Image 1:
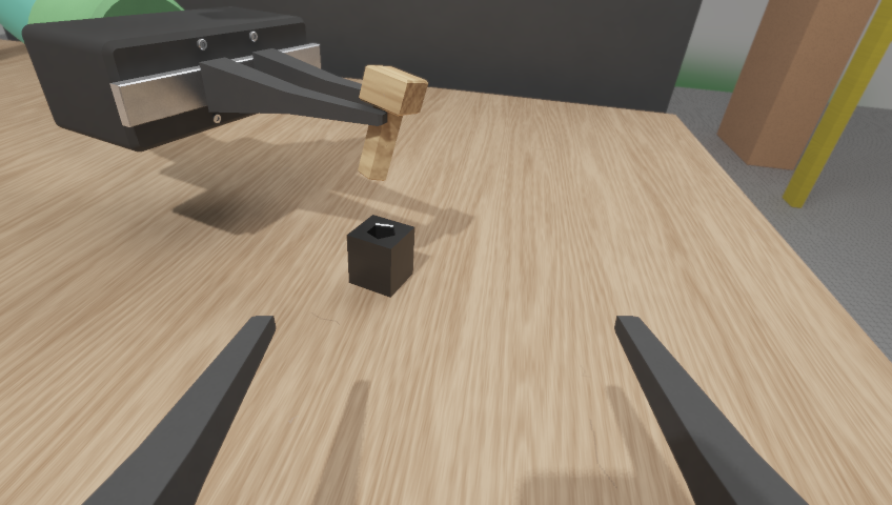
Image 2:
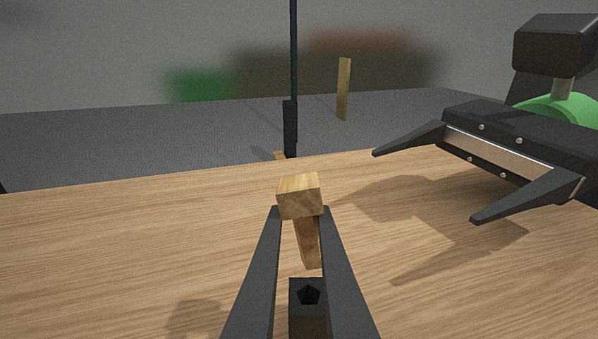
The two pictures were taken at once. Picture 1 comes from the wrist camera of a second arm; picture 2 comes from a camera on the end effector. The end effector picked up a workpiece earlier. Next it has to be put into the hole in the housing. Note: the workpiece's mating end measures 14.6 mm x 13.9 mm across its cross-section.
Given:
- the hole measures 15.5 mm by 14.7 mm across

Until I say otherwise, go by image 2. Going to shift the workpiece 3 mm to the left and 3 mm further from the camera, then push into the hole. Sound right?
No. Tilt the workpiece's top 11.5° to the right and 9.1° nearer to the camera, pivoting on its tip. Then make that move, and guide it straight in.
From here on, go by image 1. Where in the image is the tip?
[372, 175]
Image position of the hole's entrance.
[381, 230]
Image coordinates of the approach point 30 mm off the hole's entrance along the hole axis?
[381, 179]
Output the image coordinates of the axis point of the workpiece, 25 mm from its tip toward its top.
[384, 127]
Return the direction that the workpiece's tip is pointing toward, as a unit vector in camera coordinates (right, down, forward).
[-0.30, 0.85, 0.43]
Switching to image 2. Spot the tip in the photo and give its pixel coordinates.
[314, 262]
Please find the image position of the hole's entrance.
[308, 294]
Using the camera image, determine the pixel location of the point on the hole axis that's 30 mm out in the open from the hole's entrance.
[309, 260]
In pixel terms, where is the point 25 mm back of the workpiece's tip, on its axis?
[306, 224]
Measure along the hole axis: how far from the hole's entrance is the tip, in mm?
32 mm
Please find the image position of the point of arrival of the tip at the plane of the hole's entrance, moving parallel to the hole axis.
[313, 299]
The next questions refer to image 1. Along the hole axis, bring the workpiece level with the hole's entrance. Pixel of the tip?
[373, 231]
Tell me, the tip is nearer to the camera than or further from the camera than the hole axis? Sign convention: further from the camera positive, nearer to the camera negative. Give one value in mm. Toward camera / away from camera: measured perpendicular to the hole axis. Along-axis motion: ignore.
0
